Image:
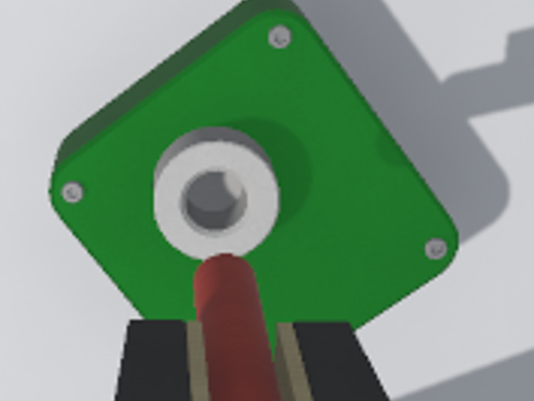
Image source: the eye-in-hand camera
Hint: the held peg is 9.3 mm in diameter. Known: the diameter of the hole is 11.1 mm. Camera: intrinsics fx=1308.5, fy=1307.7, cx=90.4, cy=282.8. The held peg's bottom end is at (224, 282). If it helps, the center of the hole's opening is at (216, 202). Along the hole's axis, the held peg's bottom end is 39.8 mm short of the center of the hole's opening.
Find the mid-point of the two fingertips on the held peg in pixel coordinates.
(237, 363)
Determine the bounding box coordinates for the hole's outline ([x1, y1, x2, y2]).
[185, 172, 248, 232]
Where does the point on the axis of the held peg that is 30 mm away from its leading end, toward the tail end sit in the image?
(237, 366)
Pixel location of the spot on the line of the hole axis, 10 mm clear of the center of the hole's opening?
(219, 220)
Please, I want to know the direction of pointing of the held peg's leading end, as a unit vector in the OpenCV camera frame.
[0.04, -0.36, 0.93]
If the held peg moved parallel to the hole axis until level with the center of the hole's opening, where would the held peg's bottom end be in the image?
(212, 202)
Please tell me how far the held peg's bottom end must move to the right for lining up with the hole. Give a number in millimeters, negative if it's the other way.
1
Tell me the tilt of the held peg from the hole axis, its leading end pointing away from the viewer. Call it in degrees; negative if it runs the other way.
0
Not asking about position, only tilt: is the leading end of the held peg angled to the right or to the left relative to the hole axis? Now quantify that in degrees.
0 degrees
